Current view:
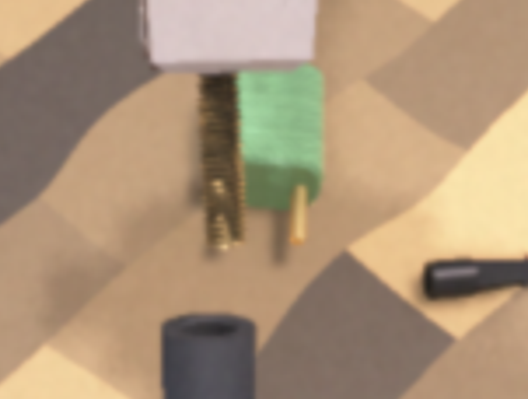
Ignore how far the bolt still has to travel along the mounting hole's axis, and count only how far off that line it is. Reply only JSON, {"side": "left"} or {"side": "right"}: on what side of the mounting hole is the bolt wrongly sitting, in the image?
{"side": "right"}

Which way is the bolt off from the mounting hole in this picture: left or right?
right

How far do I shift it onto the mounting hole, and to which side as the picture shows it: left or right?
2.0 mm to the left

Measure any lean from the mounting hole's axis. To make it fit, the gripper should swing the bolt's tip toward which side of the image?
Left

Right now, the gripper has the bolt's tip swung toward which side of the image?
Right
